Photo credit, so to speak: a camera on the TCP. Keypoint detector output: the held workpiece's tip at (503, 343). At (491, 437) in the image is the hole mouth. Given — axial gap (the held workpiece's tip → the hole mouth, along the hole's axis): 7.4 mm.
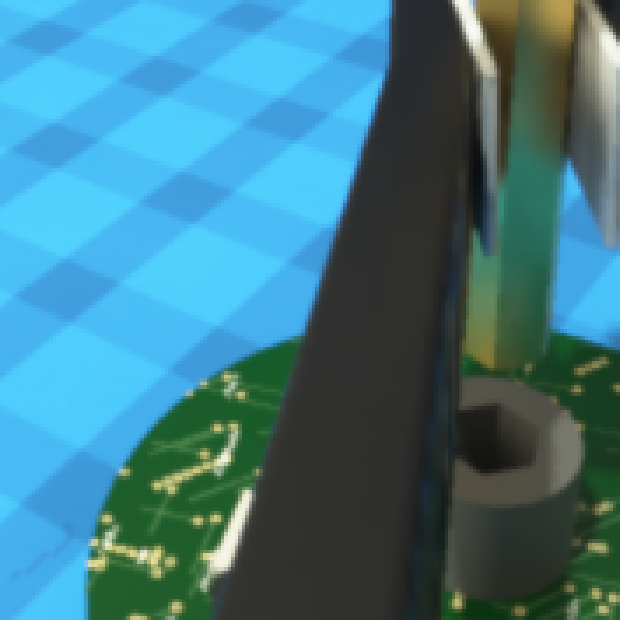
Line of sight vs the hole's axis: 47°
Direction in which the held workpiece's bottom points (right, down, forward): [0.03, 0.88, 0.48]
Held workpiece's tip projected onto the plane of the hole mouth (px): (499, 399)
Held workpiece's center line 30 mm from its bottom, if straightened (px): (522, 84)
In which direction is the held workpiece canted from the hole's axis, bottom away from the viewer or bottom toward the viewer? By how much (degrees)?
0°
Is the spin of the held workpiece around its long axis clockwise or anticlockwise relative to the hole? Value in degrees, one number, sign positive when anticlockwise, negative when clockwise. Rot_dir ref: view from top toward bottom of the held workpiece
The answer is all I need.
-3
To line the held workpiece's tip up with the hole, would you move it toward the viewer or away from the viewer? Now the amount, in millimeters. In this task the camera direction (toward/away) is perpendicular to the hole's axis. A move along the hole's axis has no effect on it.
Toward, 6 mm
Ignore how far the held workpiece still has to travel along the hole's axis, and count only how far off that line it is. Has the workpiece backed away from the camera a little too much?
Yes
